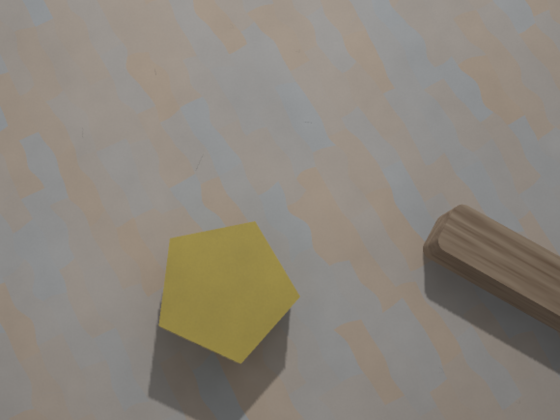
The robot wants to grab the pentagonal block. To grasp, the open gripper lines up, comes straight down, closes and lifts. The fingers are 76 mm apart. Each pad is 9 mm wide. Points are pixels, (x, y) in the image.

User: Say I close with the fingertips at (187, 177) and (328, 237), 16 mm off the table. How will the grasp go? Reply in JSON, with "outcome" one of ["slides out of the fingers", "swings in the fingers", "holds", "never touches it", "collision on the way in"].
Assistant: {"outcome": "never touches it"}
